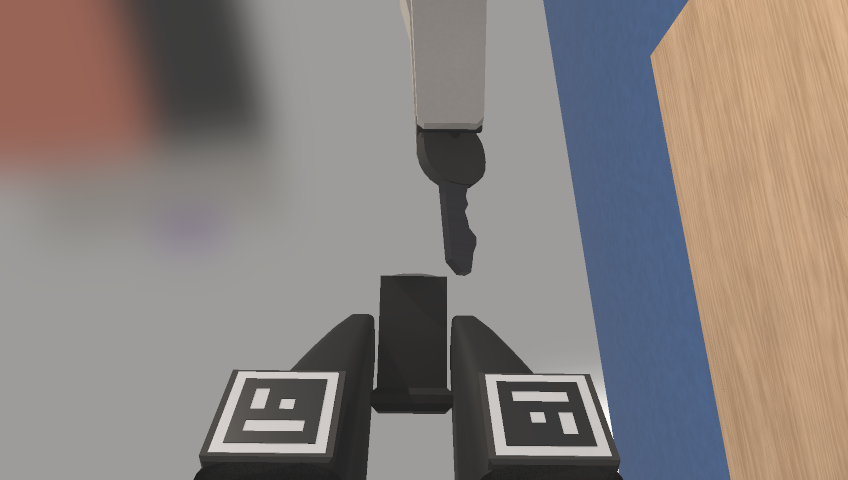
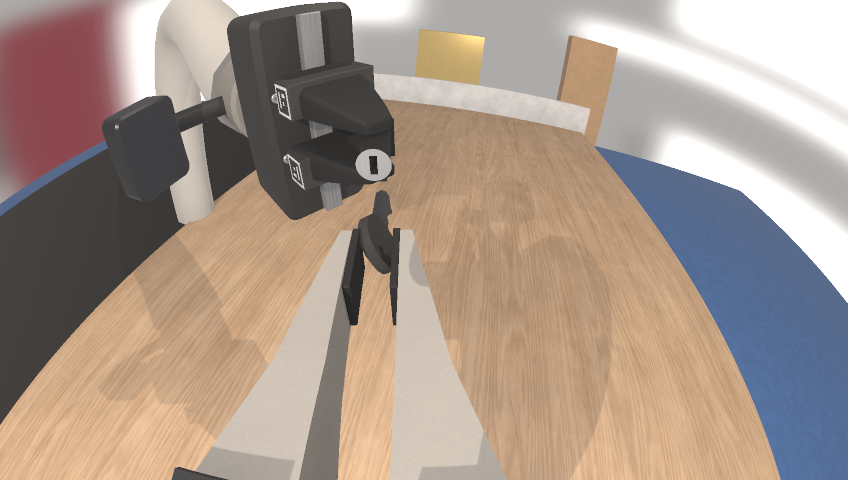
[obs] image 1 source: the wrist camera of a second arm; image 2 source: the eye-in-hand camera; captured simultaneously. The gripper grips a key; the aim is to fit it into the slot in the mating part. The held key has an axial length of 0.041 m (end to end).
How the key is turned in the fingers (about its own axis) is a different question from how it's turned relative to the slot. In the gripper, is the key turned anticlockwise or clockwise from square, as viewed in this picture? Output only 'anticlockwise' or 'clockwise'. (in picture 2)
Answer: anticlockwise
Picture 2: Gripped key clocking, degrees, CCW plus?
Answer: +29°
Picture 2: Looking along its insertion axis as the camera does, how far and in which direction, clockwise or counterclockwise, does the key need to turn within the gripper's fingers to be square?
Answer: It needs to turn 29° clockwise in the fingers.
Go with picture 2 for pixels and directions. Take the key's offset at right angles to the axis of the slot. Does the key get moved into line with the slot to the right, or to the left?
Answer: left
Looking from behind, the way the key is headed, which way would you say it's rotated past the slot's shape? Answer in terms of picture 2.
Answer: Counterclockwise.
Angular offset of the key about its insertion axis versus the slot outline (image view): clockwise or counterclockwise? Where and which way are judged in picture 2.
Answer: counterclockwise
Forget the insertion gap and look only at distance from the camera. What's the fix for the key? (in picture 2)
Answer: Move it toward the camera.
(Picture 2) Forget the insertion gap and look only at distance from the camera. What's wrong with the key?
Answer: Too far from the camera.
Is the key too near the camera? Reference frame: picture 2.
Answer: No
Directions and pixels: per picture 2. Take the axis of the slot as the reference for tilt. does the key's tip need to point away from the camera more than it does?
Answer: no
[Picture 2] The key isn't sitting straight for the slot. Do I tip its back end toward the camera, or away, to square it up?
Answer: Away
